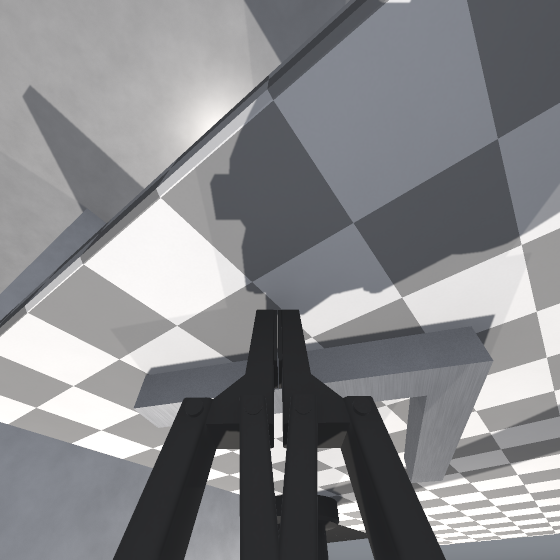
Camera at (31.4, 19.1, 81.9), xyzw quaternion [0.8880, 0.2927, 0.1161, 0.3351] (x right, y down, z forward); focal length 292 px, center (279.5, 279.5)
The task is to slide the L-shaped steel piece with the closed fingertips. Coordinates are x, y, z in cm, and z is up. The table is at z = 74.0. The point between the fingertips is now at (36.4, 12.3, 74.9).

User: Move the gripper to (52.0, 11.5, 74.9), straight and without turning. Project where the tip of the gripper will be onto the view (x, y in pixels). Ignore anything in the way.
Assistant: (478, 430)

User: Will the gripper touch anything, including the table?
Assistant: Yes
